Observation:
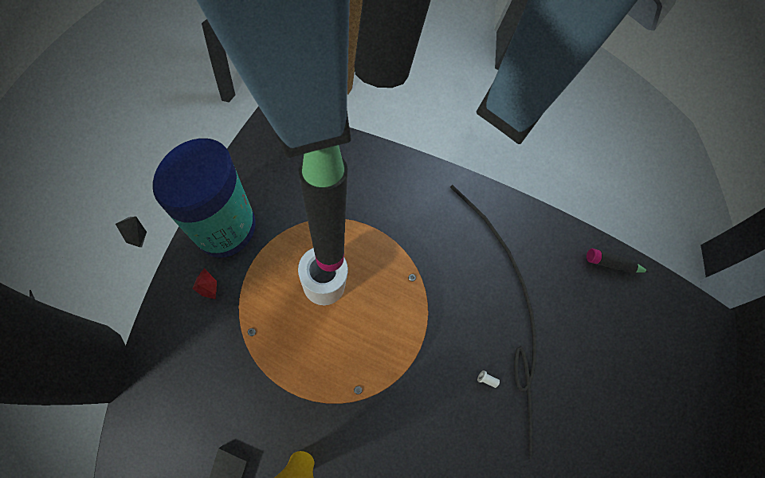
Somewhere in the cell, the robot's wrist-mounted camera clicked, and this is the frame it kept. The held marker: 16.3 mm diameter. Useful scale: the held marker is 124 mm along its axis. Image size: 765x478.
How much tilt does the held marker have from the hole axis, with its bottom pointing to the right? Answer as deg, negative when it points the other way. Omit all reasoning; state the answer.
2.1

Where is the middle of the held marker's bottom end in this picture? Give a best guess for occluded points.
(330, 258)

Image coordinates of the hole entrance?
(322, 269)

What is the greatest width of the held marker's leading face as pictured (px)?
24 px

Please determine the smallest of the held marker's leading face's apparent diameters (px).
23 px

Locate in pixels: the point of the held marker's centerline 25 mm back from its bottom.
(328, 241)

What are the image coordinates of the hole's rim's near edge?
(323, 282)

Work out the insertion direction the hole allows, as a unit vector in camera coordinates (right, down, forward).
[-0.16, 0.39, 0.91]

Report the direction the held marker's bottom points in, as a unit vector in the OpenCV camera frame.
[-0.13, 0.40, 0.91]

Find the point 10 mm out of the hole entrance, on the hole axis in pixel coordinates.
(322, 264)

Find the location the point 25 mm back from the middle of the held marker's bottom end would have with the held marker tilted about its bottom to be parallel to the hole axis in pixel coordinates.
(330, 242)

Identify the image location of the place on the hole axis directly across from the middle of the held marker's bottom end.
(322, 260)

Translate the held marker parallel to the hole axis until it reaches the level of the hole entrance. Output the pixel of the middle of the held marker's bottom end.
(329, 267)
